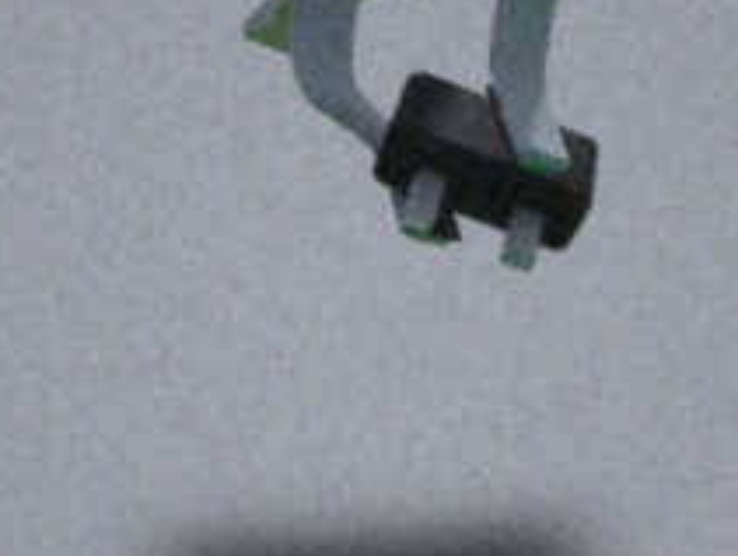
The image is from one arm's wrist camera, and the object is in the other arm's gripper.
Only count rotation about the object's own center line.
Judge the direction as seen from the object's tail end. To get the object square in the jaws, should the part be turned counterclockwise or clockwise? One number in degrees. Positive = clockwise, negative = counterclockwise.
-27

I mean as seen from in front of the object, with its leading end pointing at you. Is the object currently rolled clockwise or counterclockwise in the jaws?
Counterclockwise

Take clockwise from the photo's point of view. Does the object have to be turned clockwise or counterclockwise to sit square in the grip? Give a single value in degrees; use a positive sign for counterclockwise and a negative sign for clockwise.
-27

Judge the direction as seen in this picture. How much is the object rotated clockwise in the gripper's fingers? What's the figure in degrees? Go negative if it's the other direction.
-27
